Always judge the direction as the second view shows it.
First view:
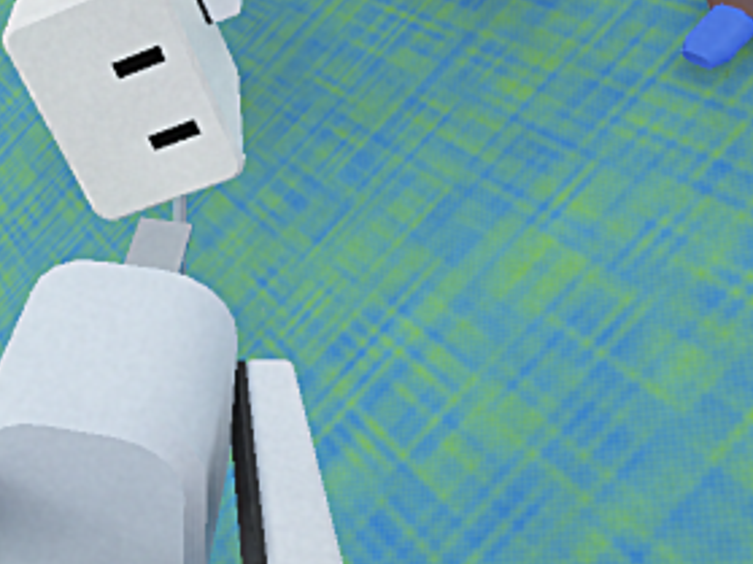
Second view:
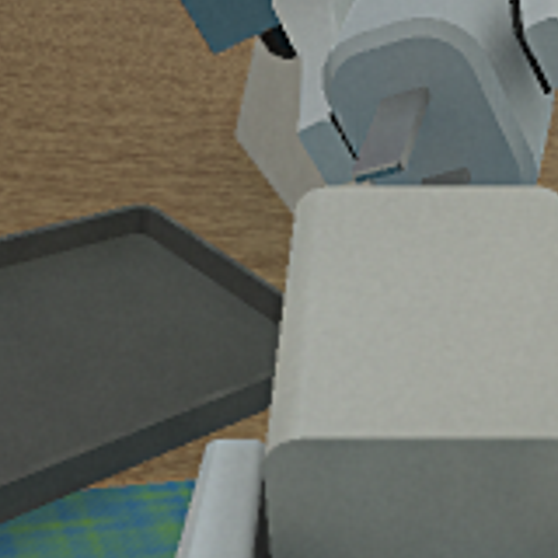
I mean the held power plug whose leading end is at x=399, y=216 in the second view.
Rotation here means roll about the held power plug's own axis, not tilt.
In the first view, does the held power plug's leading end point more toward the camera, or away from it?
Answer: Away
